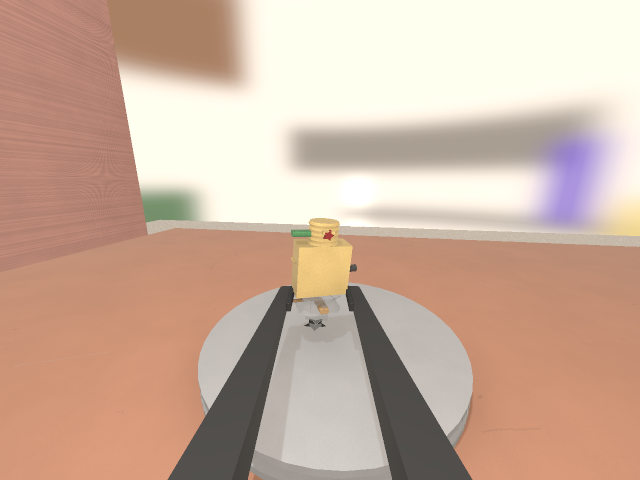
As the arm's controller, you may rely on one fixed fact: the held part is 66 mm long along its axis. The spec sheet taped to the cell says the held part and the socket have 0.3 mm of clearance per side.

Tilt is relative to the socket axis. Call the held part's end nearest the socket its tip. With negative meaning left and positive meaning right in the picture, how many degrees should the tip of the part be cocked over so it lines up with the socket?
4°
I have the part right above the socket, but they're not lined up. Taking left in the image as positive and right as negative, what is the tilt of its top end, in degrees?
-4°
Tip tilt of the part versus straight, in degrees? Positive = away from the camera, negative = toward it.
+3°
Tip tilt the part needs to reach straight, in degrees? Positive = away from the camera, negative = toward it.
-3°
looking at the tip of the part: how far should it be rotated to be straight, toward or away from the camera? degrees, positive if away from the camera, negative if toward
-3°
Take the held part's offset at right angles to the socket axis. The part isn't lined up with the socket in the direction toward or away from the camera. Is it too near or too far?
Too near
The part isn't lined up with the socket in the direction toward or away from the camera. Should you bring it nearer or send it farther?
Farther
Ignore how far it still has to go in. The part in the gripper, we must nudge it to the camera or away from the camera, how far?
Away from the camera, 9.9 mm.
